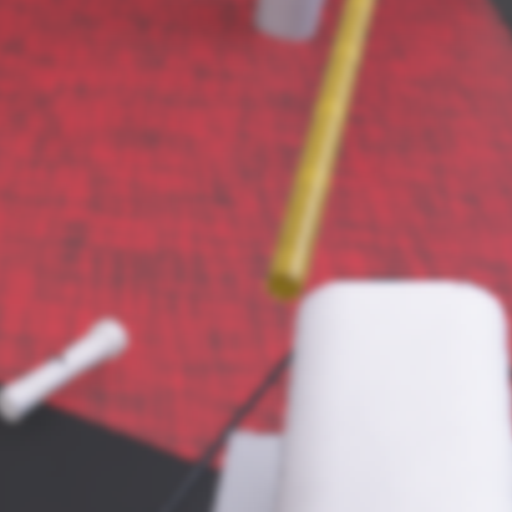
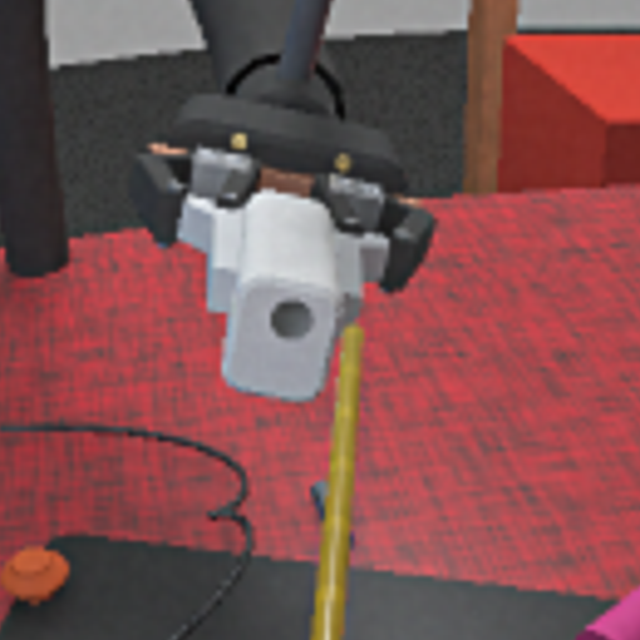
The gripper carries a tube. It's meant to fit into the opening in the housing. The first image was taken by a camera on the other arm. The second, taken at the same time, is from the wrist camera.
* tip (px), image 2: [353, 334]
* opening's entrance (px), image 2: [292, 320]
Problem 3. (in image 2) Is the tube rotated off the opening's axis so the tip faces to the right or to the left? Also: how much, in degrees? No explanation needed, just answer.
right, 5 degrees
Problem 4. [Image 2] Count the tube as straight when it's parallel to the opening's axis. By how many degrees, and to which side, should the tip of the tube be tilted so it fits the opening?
5° to the left
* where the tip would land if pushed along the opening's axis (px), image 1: [280, 315]
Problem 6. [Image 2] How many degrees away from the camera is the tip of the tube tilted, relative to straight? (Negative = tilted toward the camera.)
-2°
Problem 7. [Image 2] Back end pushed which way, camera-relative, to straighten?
Toward the camera.
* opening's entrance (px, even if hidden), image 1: [392, 327]
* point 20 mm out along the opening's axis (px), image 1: [394, 221]
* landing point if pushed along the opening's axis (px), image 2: [352, 325]
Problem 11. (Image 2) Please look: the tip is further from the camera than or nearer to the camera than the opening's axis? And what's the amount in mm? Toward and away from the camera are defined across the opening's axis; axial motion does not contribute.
further, 2.5 mm
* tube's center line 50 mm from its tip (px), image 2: [343, 448]
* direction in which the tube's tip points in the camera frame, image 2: [0.10, -0.58, 0.81]
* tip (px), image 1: [284, 287]
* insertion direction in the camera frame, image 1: [-0.03, 0.54, -0.84]
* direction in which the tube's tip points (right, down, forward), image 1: [-0.10, 0.49, -0.87]
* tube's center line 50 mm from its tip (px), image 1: [337, 87]
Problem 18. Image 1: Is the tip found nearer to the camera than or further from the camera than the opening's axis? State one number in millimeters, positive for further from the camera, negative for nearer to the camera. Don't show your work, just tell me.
-0.6
